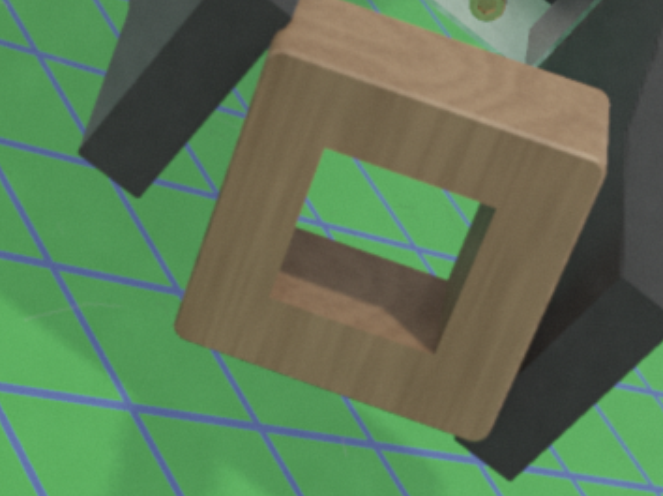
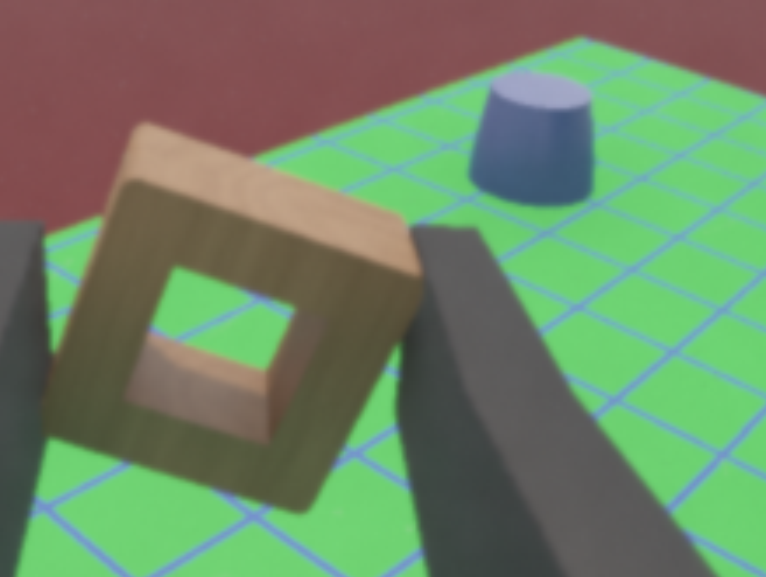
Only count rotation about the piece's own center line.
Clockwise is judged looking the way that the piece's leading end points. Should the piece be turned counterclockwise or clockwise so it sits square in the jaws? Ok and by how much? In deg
counterclockwise, 20 deg
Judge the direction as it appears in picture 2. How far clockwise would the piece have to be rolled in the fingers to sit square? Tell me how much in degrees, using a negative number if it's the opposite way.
-20
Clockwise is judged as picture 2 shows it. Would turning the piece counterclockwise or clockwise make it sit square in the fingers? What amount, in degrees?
counterclockwise, 20 deg
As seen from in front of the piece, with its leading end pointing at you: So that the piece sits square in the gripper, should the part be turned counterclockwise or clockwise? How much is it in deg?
clockwise, 20 deg
